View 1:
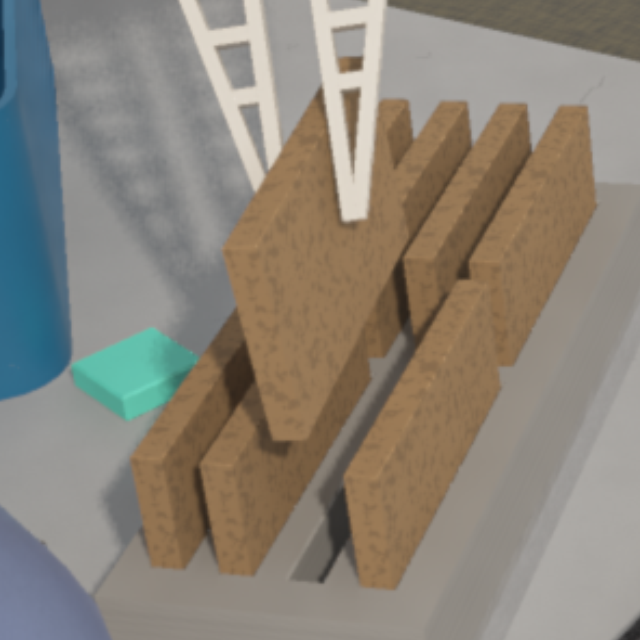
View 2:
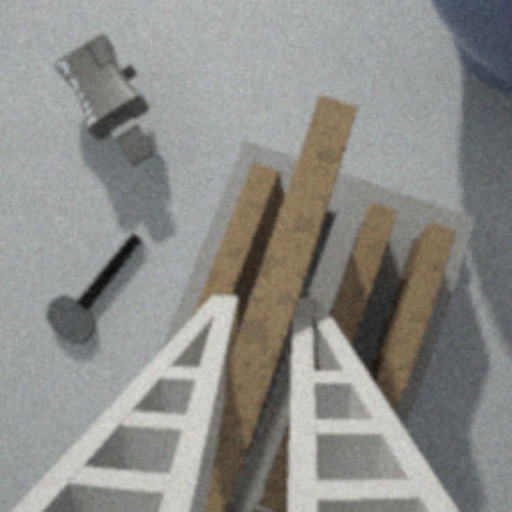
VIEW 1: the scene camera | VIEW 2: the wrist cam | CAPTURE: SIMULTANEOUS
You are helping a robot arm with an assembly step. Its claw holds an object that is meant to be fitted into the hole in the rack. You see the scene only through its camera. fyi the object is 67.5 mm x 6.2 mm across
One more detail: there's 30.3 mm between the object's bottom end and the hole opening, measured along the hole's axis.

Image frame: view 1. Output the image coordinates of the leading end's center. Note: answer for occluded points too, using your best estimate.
(344, 334)
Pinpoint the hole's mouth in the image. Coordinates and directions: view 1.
(365, 473)
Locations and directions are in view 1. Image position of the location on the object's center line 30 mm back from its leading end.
(309, 189)
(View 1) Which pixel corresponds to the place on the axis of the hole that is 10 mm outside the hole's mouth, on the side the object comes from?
(359, 428)
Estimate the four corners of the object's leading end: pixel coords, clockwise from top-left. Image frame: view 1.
(378, 238), (409, 237), (306, 441), (273, 441)
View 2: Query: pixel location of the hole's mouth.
(276, 340)
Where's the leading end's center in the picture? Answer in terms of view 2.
(266, 334)
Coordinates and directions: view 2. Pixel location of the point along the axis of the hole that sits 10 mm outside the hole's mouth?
(273, 338)
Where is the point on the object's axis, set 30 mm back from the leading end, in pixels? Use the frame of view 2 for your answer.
(267, 323)
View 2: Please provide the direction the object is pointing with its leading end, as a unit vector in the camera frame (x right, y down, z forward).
[0.01, 0.28, 0.96]
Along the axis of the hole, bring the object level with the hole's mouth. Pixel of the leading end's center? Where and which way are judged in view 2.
(276, 340)
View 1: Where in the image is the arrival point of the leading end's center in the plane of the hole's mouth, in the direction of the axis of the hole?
(365, 473)
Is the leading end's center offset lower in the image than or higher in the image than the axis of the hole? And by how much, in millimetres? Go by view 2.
0.0 mm
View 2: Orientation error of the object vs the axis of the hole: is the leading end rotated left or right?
Left
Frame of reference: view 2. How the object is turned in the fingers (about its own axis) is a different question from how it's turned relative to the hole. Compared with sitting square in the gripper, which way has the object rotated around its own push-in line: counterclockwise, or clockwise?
It has rotated clockwise, by 17 degrees.
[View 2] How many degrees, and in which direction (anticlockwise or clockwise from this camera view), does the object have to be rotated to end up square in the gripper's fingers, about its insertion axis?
17°, anticlockwise
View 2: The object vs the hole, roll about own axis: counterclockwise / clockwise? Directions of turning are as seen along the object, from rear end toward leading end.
Counterclockwise
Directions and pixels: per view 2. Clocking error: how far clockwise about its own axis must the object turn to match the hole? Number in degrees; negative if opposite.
2
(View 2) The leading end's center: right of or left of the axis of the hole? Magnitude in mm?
Right, 0.1 mm
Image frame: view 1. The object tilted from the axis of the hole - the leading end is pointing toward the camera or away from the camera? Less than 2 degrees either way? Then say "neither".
neither
